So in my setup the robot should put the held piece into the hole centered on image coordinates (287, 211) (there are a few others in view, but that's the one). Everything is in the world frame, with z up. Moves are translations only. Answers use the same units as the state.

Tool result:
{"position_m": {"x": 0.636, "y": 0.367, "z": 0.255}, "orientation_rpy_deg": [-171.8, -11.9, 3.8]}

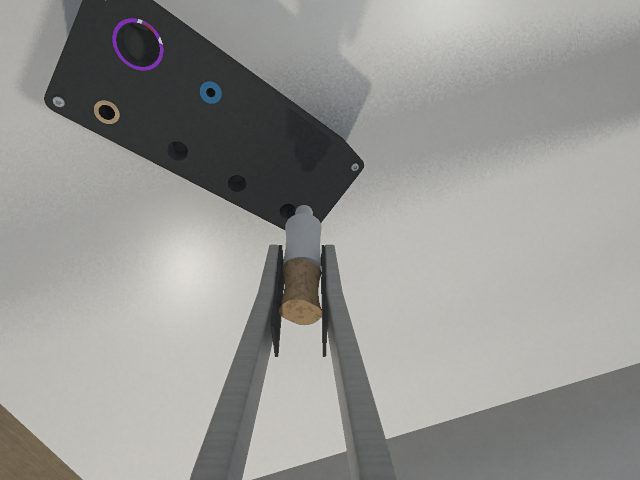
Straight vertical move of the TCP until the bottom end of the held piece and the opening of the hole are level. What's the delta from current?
{"x": 0.000, "y": 0.000, "z": -0.021}

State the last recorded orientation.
[-171.8, -11.9, 3.8]

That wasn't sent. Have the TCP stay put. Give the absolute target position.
{"x": 0.636, "y": 0.367, "z": 0.255}
